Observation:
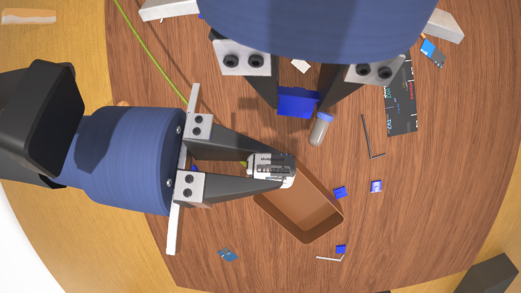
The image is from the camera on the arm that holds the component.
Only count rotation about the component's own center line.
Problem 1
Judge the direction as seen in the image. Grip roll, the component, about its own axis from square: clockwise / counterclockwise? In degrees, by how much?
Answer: 3° clockwise
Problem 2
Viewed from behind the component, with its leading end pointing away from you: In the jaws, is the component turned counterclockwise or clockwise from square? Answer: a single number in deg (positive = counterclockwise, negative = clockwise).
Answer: -3
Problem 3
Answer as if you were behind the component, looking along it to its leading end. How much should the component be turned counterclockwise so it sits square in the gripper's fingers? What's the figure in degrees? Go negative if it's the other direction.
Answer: 3
